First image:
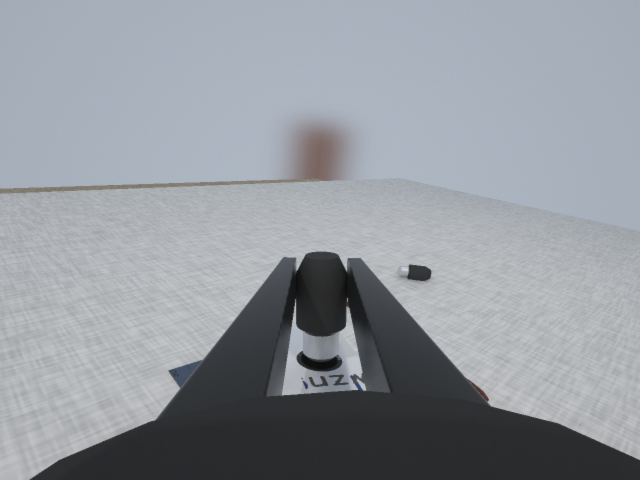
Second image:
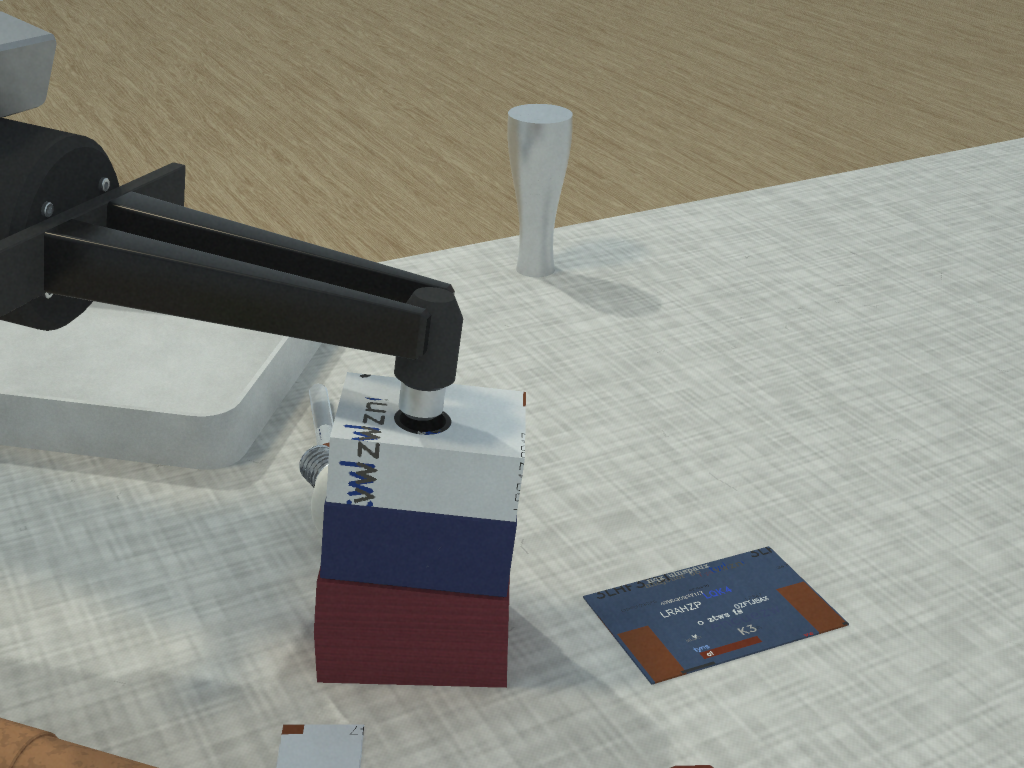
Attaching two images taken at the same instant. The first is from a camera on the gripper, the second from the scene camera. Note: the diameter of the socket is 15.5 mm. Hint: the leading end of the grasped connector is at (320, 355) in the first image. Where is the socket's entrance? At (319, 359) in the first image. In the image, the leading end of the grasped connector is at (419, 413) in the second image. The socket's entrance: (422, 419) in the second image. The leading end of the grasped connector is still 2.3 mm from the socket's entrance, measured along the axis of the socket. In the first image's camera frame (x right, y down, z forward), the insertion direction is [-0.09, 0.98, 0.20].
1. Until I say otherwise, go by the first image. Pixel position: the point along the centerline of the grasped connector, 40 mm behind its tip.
(321, 261)
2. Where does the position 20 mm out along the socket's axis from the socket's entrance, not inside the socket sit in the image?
(323, 313)
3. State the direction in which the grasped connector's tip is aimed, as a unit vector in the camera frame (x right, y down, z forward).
[-0.01, 0.98, 0.20]
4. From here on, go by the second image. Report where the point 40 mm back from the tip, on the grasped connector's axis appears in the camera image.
(433, 301)
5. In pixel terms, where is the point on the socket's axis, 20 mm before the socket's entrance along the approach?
(428, 366)
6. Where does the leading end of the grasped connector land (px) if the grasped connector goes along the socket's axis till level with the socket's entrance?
(419, 419)
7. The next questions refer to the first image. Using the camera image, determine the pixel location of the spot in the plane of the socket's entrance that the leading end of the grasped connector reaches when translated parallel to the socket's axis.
(320, 360)
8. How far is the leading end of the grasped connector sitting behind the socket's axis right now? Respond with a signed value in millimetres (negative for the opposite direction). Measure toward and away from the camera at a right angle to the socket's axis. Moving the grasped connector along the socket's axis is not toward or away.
-1
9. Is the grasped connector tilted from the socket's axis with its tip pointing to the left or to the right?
Right
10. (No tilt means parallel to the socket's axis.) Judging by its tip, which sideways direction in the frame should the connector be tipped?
Left
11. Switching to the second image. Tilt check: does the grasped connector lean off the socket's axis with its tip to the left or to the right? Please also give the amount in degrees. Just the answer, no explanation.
Left, 1°
